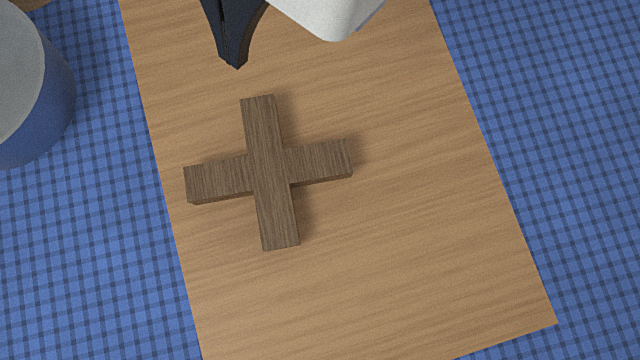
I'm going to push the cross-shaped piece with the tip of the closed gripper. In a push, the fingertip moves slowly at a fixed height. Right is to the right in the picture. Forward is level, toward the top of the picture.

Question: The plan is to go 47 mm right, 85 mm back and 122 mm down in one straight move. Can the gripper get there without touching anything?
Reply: Yes.
